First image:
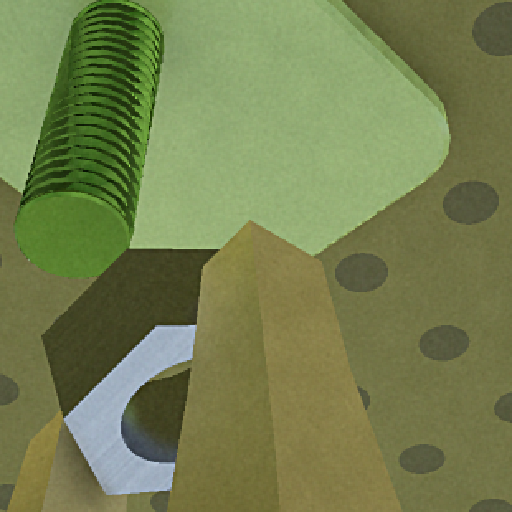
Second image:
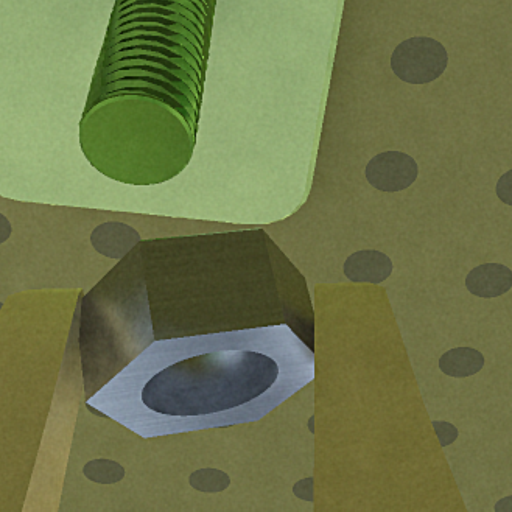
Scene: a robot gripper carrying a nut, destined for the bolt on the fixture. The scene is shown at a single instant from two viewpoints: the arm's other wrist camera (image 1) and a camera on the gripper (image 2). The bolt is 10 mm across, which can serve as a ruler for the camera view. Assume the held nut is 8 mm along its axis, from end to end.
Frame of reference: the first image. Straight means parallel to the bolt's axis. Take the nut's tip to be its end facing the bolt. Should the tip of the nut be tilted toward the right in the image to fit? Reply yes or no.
yes
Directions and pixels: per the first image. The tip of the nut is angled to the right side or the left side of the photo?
It is angled to the left side.
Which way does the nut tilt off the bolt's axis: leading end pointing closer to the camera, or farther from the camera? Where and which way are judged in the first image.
Farther
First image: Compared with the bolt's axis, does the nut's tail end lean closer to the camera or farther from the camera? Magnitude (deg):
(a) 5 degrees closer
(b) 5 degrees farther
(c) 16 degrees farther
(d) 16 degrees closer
a
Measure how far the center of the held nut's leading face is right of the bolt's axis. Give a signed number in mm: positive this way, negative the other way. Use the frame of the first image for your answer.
+8.2
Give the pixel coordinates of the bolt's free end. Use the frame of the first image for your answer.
(72, 238)
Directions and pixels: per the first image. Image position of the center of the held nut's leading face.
(161, 330)
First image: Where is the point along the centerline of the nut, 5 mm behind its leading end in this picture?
(179, 376)
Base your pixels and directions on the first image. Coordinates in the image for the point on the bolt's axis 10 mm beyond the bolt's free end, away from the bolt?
(52, 325)
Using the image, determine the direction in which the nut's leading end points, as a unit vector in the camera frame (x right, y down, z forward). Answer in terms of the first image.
[-0.35, -0.56, 0.75]
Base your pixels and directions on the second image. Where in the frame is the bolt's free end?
(136, 143)
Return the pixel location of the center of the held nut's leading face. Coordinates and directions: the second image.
(192, 287)
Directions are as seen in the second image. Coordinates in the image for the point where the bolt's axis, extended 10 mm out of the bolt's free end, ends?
(118, 223)
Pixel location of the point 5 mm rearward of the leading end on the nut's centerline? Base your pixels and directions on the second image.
(203, 343)
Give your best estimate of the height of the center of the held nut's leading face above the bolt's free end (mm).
10.4
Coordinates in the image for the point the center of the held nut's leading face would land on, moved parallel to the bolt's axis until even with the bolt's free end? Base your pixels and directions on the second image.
(203, 202)
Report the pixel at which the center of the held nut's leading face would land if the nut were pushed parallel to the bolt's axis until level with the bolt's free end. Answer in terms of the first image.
(173, 239)
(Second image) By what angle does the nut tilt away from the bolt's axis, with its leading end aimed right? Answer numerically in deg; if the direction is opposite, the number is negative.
-16
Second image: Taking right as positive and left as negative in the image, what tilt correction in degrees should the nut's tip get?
16°
